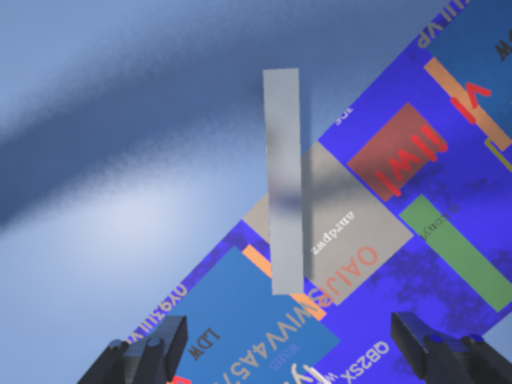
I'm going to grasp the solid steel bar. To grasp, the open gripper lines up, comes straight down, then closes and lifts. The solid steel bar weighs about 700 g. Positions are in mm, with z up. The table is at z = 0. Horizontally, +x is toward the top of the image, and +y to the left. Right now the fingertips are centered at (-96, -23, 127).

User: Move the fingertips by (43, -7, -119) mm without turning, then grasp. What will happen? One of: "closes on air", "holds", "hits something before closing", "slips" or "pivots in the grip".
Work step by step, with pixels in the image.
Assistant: Open fingertips: (229, 192) and (340, 189)
Their height above the table: 7 mm
Way in: clear.
The fingers overlap it by 12 mm from their tips.
Width at the pads: 25 mm
Once gripped, the pads press on it head-on.
Weight: about 700 g
Center of mass: (283, 187), 4 mm horizontally from the middle of where it's gripped
The pads can hold that.
Answer: holds
